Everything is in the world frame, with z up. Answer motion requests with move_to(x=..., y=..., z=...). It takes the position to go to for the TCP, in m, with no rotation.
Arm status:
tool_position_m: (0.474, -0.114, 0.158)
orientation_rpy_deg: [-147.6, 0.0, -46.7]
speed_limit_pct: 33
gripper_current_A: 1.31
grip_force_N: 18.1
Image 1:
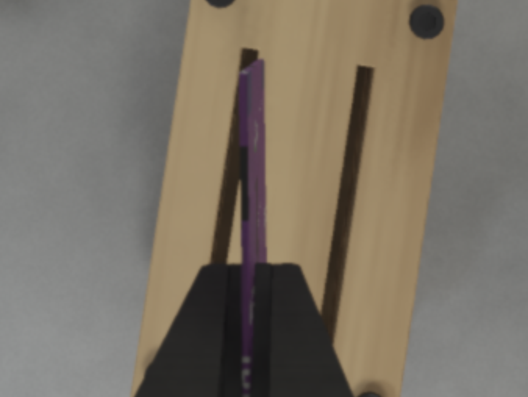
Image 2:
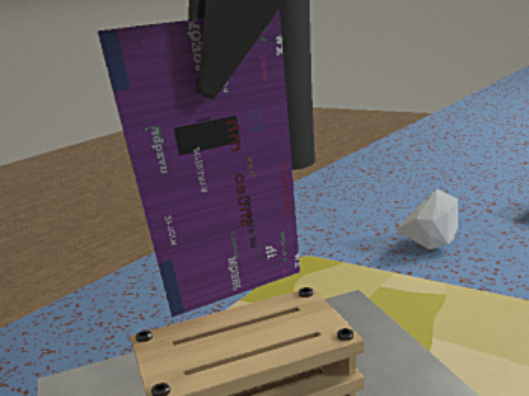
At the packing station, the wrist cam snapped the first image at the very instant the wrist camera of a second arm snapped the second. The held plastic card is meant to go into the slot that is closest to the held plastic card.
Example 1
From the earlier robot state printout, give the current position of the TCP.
(0.474, -0.114, 0.158)

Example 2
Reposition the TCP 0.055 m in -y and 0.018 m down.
move_to(x=0.474, y=-0.169, z=0.140)

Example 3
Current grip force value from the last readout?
18.1 N
